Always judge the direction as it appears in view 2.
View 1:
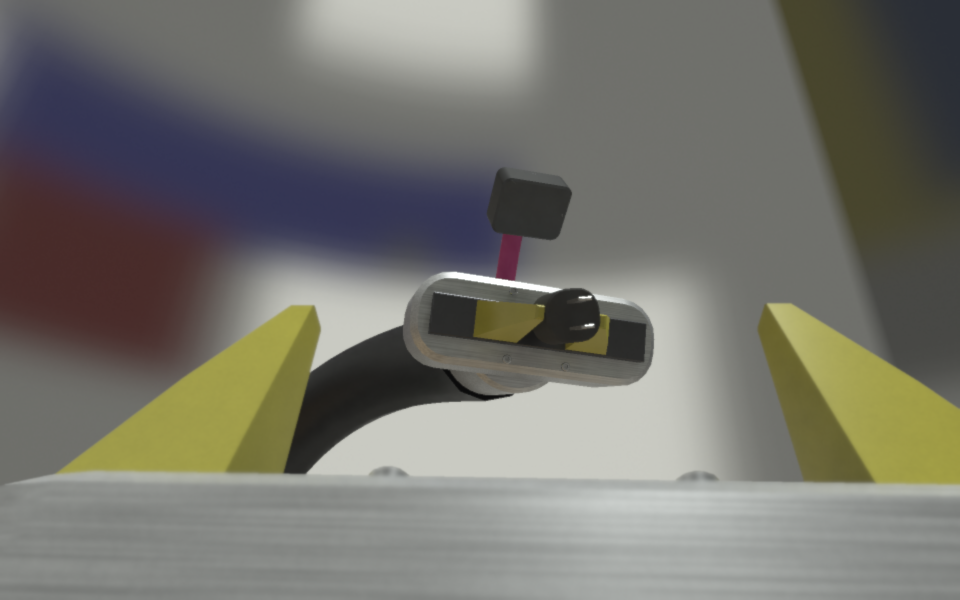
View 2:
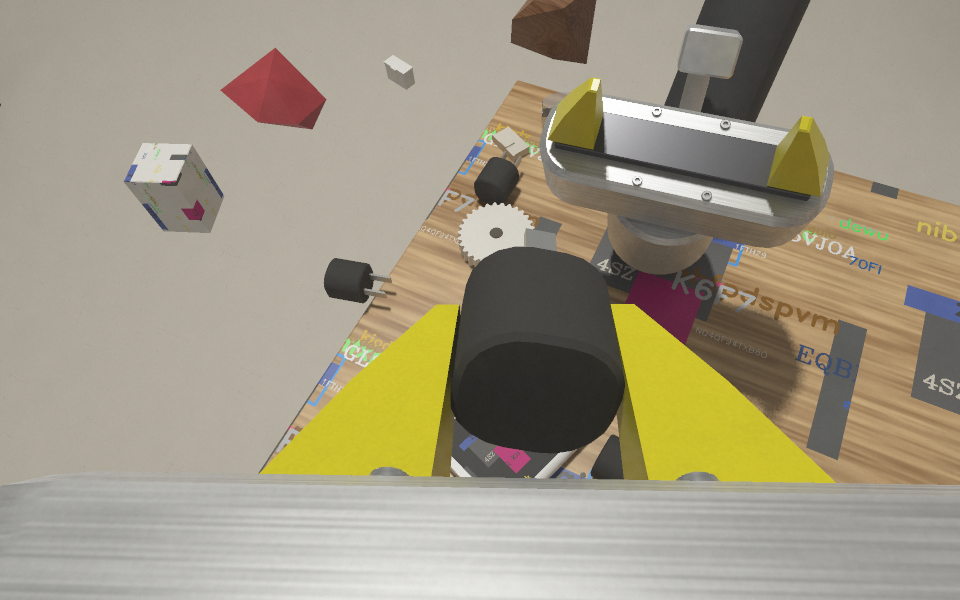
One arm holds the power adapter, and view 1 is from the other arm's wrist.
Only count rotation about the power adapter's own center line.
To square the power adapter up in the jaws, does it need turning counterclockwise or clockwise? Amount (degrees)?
Counterclockwise, 13°

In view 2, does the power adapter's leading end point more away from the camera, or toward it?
Away
